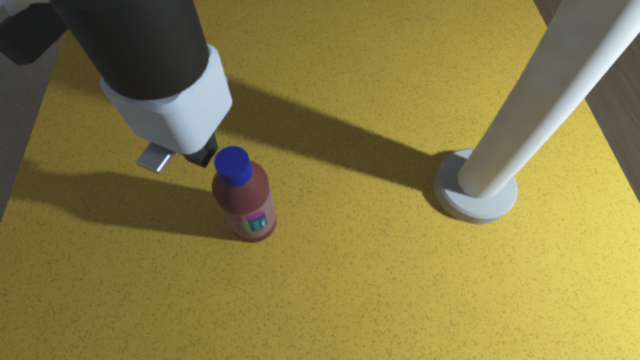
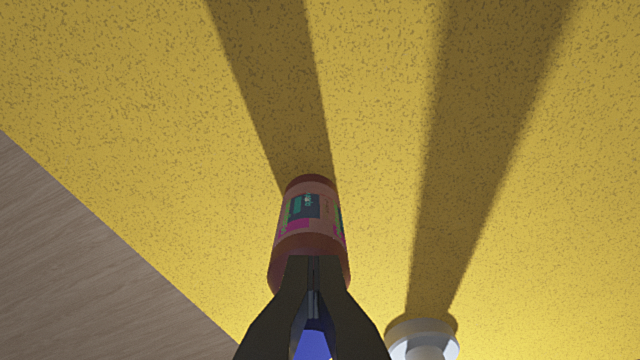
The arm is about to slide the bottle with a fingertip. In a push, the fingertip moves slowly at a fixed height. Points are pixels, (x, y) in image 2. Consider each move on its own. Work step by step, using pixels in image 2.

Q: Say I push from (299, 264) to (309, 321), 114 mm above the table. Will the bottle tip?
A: Center of mass: (310, 239)
The push is 114 mm up, and the edge of the base is 25 mm past the center of mass.
Tipping takes table friction over about 0.2, and most tables have more.
Answer: Yes.

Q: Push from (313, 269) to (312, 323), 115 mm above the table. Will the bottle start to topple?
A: Center of mass: (310, 239)
The push is 115 mm up, and the edge of the base is 25 mm past the center of mass.
Tipping takes table friction over about 0.2, and most tables have more.
Answer: Yes.
